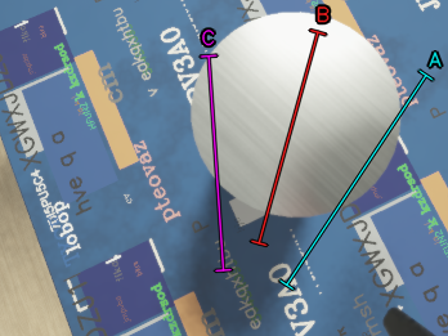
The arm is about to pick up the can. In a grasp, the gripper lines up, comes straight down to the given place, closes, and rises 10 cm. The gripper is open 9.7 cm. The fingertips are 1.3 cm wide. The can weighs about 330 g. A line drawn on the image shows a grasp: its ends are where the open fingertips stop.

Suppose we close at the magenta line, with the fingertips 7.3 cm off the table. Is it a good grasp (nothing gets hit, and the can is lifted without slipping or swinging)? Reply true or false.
false
